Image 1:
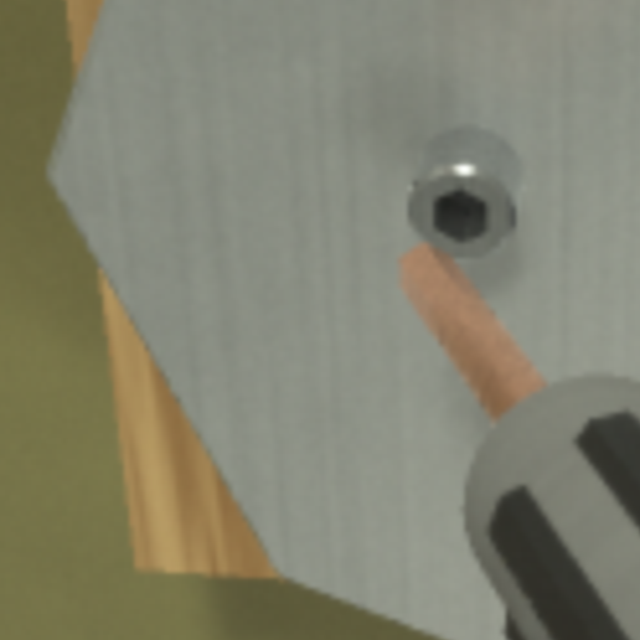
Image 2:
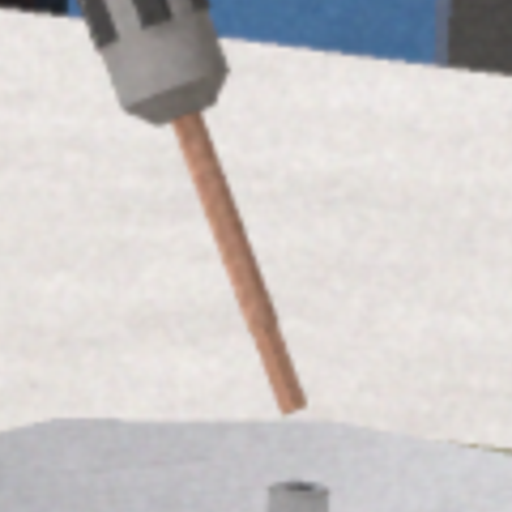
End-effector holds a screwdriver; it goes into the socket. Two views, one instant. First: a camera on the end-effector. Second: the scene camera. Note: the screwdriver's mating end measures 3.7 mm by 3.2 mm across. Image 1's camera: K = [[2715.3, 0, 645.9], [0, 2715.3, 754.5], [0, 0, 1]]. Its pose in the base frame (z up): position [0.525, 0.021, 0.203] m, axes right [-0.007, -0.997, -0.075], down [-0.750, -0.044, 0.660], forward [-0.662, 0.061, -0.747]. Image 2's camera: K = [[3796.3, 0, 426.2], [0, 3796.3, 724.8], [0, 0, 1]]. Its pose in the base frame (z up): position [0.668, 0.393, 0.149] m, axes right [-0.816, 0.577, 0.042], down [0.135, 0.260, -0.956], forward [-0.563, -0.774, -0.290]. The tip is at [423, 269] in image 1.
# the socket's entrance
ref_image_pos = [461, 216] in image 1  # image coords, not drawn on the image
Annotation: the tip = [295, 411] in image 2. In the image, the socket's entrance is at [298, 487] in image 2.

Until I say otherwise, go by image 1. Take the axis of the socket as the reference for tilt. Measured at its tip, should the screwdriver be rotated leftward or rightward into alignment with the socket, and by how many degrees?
Rightward, 16.6°
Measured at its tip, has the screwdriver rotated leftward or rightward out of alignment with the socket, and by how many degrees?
Leftward, 16.6°
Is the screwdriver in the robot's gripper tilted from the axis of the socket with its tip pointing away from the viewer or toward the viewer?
Away
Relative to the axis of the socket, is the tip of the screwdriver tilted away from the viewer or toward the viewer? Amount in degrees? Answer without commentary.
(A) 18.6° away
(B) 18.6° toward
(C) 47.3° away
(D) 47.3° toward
A
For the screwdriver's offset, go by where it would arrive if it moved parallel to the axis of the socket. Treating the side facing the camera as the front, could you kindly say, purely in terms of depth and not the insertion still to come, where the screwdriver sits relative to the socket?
In front of it
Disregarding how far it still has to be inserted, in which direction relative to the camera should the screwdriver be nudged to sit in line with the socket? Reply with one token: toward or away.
away
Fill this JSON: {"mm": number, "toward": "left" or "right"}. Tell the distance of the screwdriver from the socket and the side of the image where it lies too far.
{"mm": 1, "toward": "left"}
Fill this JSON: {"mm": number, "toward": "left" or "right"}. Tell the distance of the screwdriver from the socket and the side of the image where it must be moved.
{"mm": 1, "toward": "right"}
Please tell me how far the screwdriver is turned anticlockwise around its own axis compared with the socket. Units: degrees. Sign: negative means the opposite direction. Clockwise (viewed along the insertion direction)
0.0
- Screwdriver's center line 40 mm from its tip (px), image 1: [599, 513]
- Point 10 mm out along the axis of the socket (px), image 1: [440, 298]
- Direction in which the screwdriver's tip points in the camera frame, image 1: [-0.29, -0.45, 0.84]
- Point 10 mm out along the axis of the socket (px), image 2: [301, 400]
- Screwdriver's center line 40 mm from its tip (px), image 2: [169, 71]
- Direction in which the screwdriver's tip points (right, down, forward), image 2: [0.35, 0.93, 0.11]
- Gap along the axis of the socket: 9 mm
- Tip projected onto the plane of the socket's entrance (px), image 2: [292, 490]
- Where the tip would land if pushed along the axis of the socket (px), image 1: [442, 194]
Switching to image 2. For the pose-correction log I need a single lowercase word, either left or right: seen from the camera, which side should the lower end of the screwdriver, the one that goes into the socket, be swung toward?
left
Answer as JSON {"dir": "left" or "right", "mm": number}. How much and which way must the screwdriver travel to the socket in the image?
{"dir": "right", "mm": 1}
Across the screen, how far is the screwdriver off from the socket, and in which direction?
1 mm to the left
